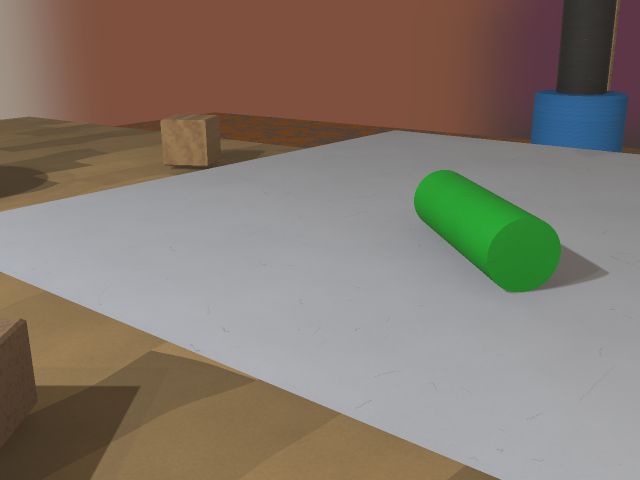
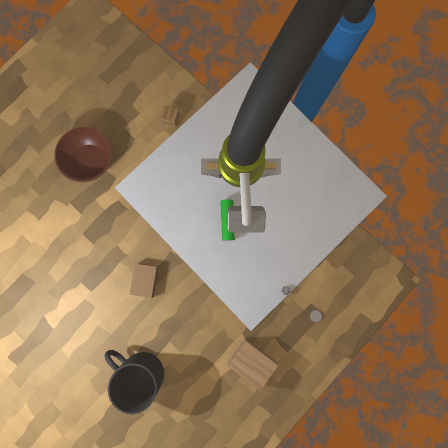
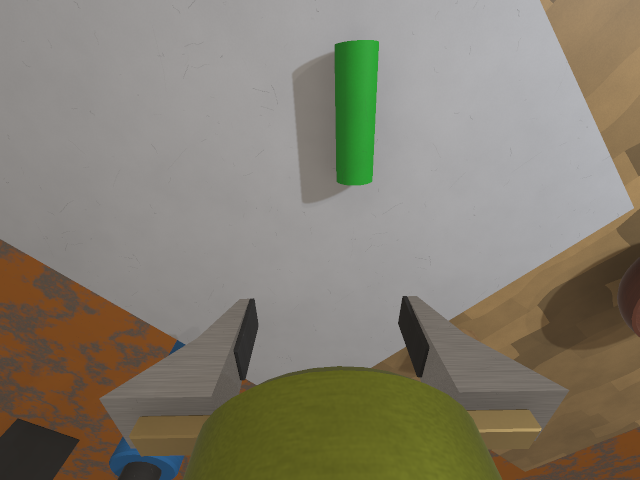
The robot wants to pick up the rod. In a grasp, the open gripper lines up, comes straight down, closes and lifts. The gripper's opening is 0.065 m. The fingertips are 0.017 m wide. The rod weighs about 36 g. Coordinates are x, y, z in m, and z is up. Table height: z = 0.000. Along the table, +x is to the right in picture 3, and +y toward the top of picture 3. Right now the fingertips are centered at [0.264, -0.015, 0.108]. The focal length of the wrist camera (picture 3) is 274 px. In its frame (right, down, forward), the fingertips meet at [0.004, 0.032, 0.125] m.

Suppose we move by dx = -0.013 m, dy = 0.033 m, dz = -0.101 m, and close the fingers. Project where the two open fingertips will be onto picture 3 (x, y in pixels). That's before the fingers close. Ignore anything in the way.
[260, 178] and [350, 177]

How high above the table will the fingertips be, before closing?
0.007 m

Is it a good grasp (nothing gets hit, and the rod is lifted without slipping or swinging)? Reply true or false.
false
